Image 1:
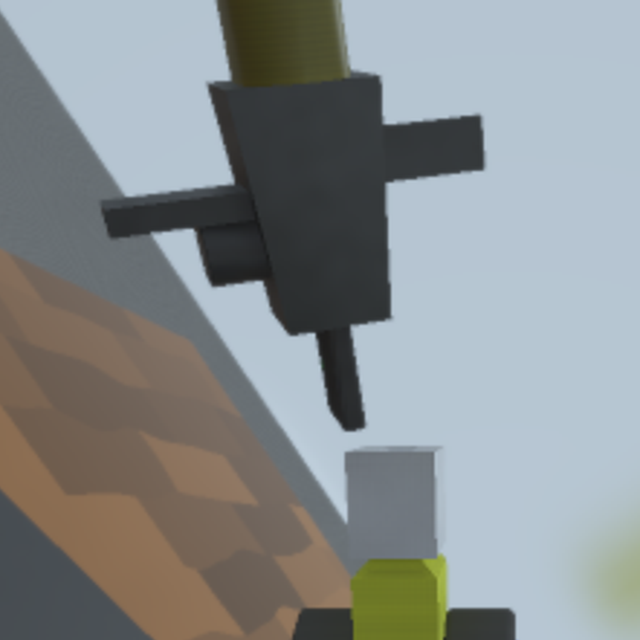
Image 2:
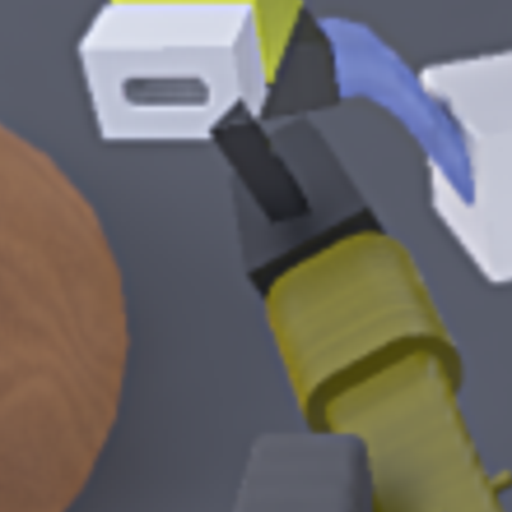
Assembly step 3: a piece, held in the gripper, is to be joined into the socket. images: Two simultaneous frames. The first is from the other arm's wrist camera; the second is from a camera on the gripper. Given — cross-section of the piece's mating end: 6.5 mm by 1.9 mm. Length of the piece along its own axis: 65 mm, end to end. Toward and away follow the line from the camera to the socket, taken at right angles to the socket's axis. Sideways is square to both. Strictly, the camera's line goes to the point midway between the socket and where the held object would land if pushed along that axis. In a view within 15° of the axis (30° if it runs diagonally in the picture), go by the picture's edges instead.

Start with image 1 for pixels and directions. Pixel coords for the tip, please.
[347, 418]
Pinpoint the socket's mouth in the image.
[397, 449]
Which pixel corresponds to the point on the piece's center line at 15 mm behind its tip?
[314, 222]
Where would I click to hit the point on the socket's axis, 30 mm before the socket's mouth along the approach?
[385, 83]
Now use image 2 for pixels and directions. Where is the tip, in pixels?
[277, 141]
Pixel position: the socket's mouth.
[166, 93]
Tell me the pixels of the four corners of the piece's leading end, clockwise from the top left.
[237, 150], [305, 113], [316, 131], [249, 168]
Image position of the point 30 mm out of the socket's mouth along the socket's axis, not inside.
[77, 272]
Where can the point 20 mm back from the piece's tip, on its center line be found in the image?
[329, 263]
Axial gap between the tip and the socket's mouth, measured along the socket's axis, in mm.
3 mm
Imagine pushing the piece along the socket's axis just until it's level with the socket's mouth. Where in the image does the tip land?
[282, 126]
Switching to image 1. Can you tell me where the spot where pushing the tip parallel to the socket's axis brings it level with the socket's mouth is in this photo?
[349, 453]
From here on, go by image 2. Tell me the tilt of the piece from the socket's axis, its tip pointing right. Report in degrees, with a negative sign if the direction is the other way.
-18.6
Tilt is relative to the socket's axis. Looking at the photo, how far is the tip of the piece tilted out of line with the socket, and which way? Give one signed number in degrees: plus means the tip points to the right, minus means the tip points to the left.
-18.6°
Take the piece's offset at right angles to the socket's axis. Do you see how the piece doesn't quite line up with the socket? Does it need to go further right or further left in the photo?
It needs to go further left.
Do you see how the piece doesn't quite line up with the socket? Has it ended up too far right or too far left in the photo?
It's ended up too far right.
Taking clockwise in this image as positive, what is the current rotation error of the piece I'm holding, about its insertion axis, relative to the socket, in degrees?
-20.8°
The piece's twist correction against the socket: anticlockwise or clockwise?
The twist correction is clockwise.
